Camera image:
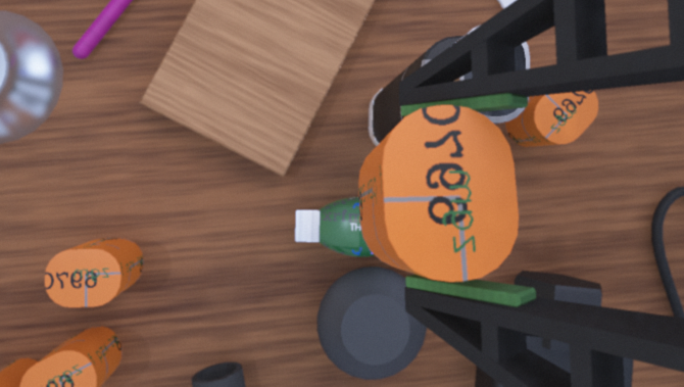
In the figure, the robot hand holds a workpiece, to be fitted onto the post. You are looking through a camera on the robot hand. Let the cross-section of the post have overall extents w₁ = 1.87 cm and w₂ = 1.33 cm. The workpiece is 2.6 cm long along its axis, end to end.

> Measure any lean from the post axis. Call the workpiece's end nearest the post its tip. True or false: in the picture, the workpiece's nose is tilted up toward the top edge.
False
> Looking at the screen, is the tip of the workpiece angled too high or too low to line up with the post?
Too low
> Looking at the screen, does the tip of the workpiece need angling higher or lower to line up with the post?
Higher
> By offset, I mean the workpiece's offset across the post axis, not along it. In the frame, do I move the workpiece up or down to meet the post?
up
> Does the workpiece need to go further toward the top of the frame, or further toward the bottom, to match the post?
Further toward the top
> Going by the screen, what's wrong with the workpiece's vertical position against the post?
It's low
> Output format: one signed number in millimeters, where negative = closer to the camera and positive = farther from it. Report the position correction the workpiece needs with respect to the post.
21.3
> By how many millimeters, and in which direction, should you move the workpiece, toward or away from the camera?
21.3 mm away from the camera
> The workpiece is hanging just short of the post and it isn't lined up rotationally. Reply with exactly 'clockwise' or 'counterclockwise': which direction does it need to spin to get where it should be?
clockwise
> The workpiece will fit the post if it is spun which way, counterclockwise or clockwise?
clockwise
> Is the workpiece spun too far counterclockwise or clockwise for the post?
Counterclockwise
